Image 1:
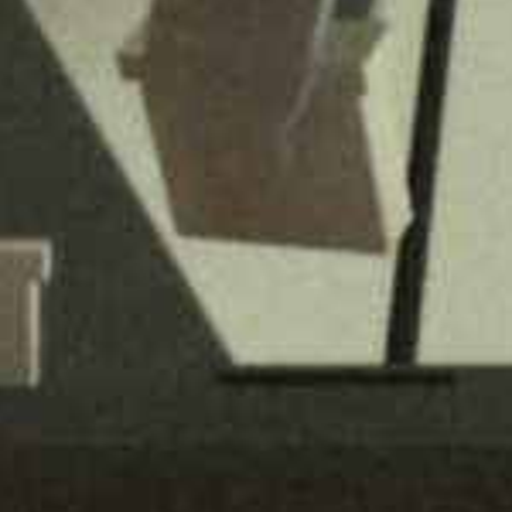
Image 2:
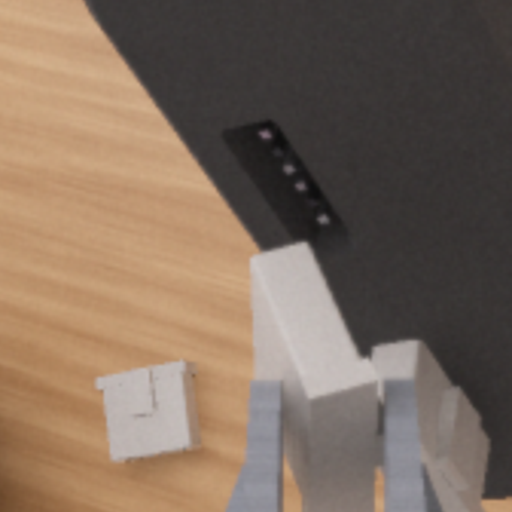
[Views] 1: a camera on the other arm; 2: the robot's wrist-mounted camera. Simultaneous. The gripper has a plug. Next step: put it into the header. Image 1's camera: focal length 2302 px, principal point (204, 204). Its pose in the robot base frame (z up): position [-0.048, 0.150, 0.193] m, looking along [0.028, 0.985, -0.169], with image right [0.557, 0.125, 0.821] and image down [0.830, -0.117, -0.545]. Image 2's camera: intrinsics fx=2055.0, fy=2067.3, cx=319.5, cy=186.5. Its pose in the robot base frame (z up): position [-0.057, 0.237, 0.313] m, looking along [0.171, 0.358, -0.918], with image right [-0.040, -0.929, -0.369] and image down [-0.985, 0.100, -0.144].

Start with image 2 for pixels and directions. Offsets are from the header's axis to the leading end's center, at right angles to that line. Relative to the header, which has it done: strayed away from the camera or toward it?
away

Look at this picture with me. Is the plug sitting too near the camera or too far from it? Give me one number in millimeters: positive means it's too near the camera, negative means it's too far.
-2 mm
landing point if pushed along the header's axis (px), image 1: (292, 377)
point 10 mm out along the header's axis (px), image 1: (336, 224)
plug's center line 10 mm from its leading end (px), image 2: (323, 414)
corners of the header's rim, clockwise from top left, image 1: (215, 371), (450, 371), (458, 386), (215, 386)
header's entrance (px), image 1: (335, 378)

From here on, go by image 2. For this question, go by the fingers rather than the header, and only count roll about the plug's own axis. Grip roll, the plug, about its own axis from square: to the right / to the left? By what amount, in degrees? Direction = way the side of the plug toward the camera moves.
1 deg right
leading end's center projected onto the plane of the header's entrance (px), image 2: (303, 216)
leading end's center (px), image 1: (293, 229)
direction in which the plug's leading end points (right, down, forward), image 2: [-0.32, -0.69, 0.65]

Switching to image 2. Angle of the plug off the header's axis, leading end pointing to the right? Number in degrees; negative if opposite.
-28

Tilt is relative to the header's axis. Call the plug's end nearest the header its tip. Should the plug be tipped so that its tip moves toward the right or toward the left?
Its tip should move toward the right.
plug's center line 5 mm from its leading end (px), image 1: (278, 164)
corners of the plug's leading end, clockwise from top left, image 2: (248, 253), (307, 238), (309, 367), (254, 382)

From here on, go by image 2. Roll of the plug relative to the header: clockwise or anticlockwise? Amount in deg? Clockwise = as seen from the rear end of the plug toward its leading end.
27 deg clockwise
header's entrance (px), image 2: (291, 192)
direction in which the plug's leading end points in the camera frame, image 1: [0.20, 0.82, 0.54]

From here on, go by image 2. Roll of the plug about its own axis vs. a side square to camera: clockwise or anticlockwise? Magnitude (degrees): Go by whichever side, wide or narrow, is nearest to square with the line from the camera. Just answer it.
14 deg clockwise

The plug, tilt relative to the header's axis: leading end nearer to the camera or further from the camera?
further

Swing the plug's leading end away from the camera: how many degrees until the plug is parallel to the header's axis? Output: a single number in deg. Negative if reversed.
-7
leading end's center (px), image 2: (280, 312)
